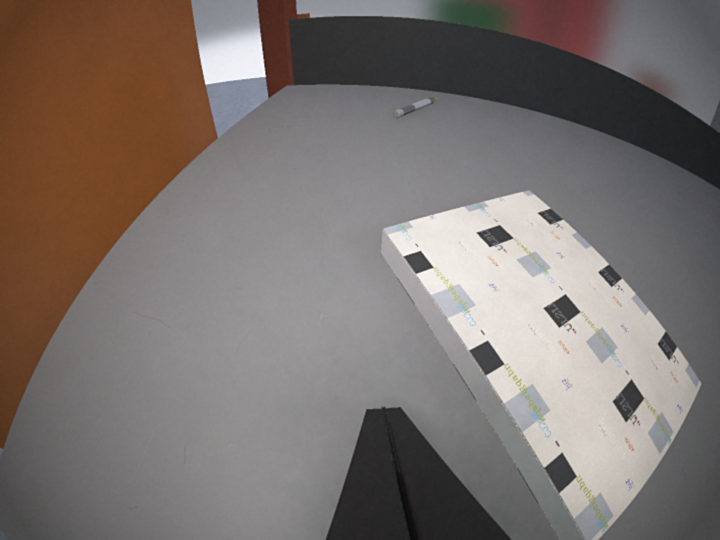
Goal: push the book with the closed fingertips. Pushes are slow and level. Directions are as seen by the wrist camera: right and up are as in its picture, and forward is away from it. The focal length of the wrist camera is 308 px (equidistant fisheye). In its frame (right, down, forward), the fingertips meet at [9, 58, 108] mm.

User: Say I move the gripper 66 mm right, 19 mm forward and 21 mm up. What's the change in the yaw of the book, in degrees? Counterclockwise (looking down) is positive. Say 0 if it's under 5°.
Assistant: 0

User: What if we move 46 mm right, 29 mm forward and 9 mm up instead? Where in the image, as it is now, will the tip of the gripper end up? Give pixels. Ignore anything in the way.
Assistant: [474, 369]

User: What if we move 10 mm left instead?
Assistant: [356, 419]
